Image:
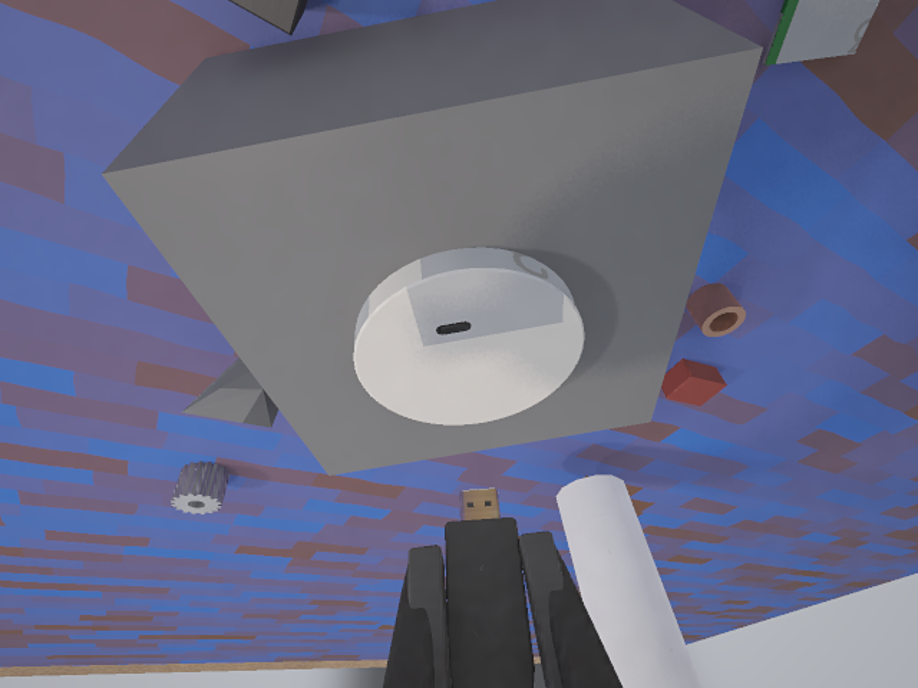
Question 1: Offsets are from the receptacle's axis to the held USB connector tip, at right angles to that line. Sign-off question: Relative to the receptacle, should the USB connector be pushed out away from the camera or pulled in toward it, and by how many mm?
In toward the camera, 7.5 mm
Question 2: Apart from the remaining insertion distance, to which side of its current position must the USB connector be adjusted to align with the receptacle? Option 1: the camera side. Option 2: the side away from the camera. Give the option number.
1
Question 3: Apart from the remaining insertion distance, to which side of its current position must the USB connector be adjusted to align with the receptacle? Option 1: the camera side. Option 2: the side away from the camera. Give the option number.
1
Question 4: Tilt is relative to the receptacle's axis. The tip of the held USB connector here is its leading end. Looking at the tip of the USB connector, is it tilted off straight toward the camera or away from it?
Toward
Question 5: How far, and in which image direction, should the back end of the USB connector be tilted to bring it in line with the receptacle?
4° to the right
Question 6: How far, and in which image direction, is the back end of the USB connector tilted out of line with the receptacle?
4° to the left
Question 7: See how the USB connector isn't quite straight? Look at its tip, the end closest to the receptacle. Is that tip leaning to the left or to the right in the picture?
Right
